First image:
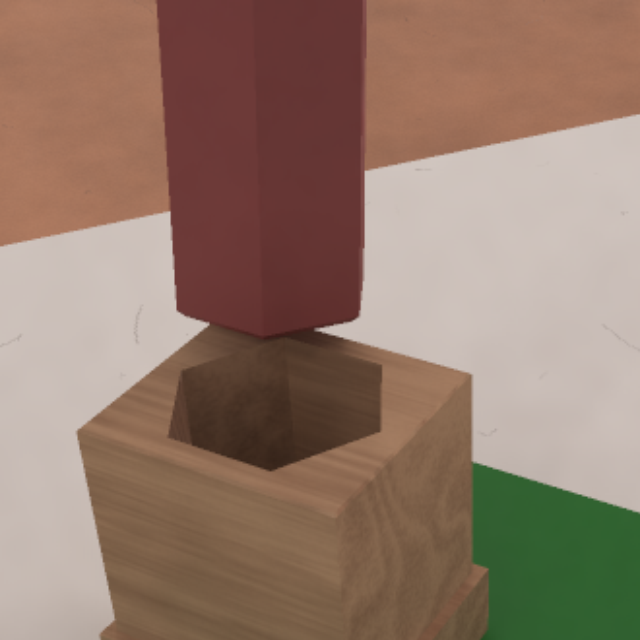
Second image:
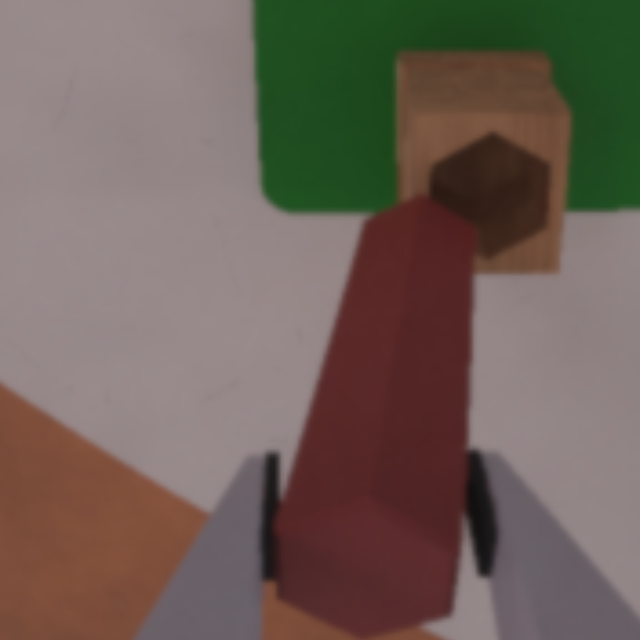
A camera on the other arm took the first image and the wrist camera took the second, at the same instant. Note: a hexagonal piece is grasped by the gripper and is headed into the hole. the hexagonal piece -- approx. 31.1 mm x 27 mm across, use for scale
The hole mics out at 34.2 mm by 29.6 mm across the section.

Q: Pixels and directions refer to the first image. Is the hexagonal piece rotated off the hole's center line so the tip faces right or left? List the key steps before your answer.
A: Tip at (273, 299)
30 mm back along its center line: (268, 103)
If it were straight, that would be at (254, 110)
The difference has a component of 14.0 px right
At about 7.15 px/mm, that's 14.0 / 7.15 = 2.0 mm
Its back end leans asin(2.0 / 30) = 4° that way, so its tip points left
=> left

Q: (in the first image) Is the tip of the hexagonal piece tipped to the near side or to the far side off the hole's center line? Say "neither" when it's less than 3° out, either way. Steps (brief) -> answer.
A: Tip at (273, 299)
30 mm back along its center line: (268, 103)
If it were straight, that would be at (254, 110)
The difference has a component of 7.8 px to the far side
At about 2.86 px/mm, that's 7.8 / 2.86 = 2.7 mm
Its back end leans asin(2.7 / 30) = 5° that way, so its tip points to the near side
=> near side

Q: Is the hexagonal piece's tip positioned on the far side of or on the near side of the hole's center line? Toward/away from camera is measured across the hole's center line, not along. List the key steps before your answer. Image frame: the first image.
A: The first image: tip at (273, 299), hole at (277, 400)
The second image: tip at (418, 250), hole at (489, 197)
Let g be the gap along the axis, d the offset away from the first image's camera, and s the offset to the right in the first image
s ≈ 0.8 mm
In the first image it looks 15.3 mm out along the axis: 0.83 g + 0.55 d = 15.3
In the second image it looks -20.2 mm across the axis (right is positive): -0.95 d - 0.32 s = -20.2
Solving: g = 4.5 mm, d = 21.0 mm
=> far side

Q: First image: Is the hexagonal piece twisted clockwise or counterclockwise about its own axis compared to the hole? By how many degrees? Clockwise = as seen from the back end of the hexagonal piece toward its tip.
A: 1° clockwise

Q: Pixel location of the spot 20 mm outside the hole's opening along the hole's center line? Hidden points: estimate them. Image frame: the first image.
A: (265, 276)

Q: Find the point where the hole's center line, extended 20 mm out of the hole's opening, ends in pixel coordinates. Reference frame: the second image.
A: (500, 233)

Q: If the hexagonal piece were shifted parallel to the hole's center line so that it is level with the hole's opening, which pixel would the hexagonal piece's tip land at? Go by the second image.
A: (417, 242)

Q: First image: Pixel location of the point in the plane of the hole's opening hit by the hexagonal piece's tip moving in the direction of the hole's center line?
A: (275, 324)
